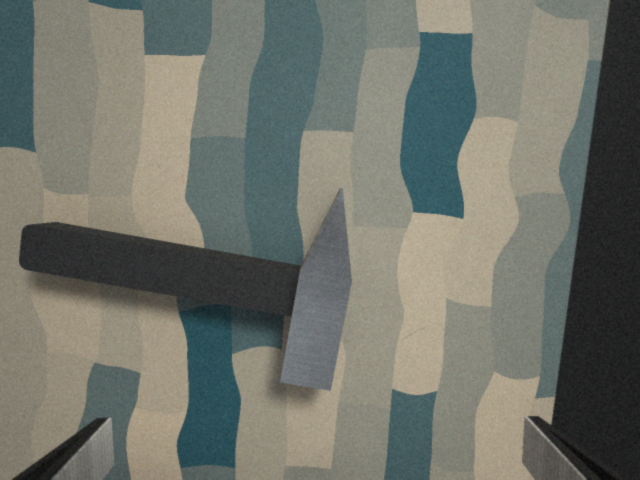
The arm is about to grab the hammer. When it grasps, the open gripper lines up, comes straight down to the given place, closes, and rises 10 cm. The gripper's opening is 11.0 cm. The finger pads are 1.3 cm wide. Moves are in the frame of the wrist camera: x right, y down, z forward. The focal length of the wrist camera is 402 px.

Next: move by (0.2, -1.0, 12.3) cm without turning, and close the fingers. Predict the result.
It's held firmly, and lifts cleanly.

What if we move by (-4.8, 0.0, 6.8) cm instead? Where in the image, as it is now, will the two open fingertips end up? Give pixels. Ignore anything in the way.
(83, 363) and (334, 362)

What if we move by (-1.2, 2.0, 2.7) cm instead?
(119, 461) and (447, 460)

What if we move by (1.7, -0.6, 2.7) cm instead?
(206, 383) and (534, 381)

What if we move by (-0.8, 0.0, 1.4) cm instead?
(110, 416) and (473, 414)
